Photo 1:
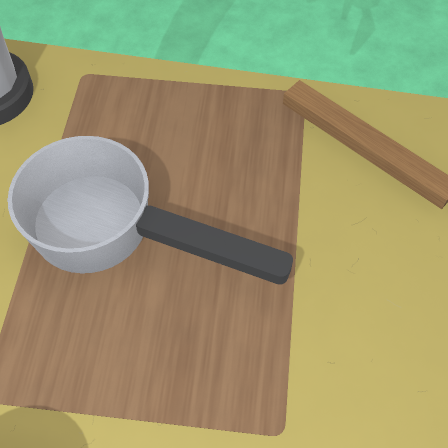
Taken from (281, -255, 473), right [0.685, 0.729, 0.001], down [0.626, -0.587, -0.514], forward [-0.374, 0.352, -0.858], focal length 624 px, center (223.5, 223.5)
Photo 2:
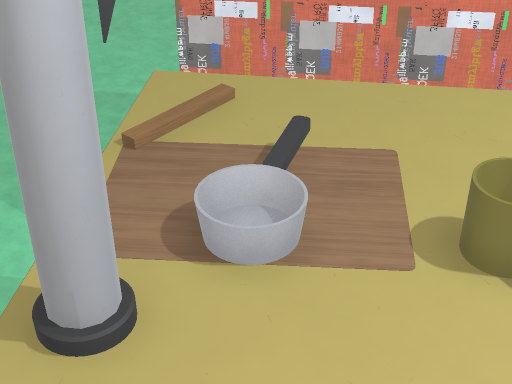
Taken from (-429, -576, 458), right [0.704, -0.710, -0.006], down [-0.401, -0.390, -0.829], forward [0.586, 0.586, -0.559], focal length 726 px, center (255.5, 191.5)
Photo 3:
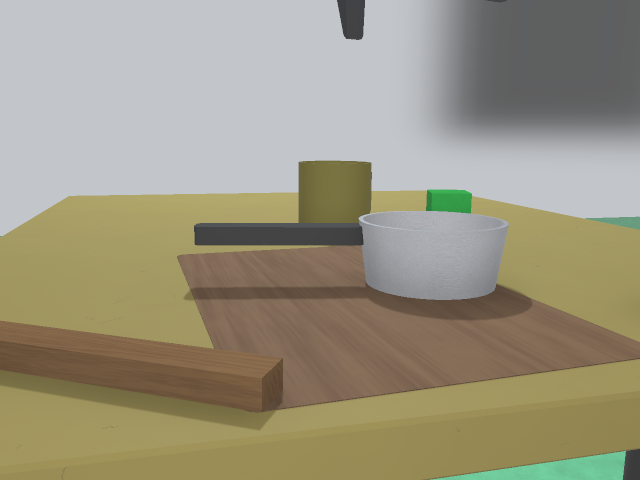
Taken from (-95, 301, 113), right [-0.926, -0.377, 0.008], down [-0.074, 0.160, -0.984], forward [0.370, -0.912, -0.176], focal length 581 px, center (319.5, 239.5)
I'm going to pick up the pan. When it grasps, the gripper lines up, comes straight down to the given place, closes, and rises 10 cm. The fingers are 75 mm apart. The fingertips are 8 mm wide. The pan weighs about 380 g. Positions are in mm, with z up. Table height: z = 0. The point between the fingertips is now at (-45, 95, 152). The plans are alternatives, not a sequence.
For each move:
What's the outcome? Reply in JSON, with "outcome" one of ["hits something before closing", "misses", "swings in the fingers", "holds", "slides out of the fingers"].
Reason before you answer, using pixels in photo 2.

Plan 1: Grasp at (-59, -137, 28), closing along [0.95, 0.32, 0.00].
Open fingertips: (187, 251) and (224, 209)
Their height above the table: 28 mm
Way in: clear.
The fingers overlap it by 22 mm from their tips.
Width at the pads: 10 mm
Once gripped, the pads press on it about 30° from head-on.
Weight: about 380 g
Center of mass: (254, 212), 63 mm horizontally from the middle of where it's gripped
That's more twist than the pads can resist.
Answer: {"outcome": "swings in the fingers"}

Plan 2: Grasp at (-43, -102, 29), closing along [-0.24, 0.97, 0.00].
Open fingertips: (165, 197) and (226, 219)
Their height above the table: 29 mm
Way in: clear.
The fingers overlap it by 21 mm from their tips.
Width at the pads: 11 mm
Once gripped, the pads press on it about 15° from head-on.
Weight: about 380 g
Center of mass: (254, 212), 58 mm horizontally from the middle of where it's gripped
That's more twist than the pads can resist.
Answer: {"outcome": "swings in the fingers"}
